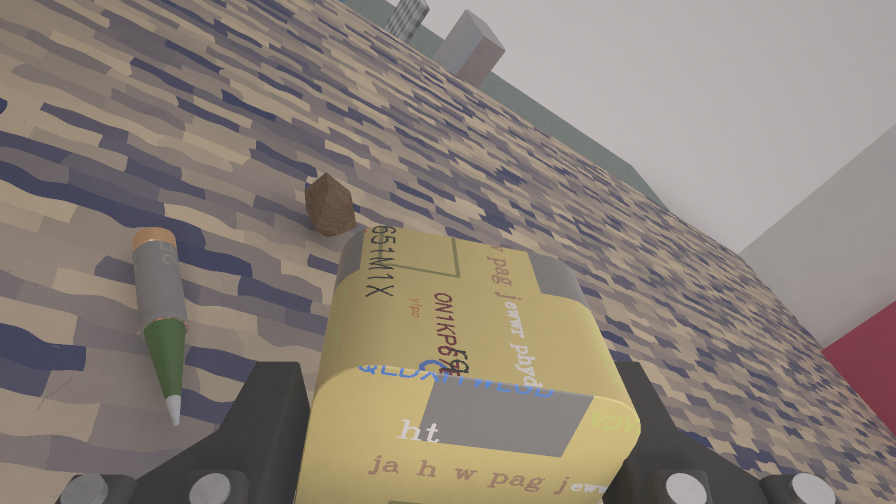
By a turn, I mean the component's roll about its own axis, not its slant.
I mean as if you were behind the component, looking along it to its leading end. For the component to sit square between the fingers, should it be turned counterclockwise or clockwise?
Counterclockwise

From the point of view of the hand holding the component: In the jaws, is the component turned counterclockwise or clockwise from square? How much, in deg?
Clockwise, 14°

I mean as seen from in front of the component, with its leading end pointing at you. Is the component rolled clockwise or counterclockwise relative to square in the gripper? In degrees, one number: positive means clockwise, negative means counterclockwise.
-14
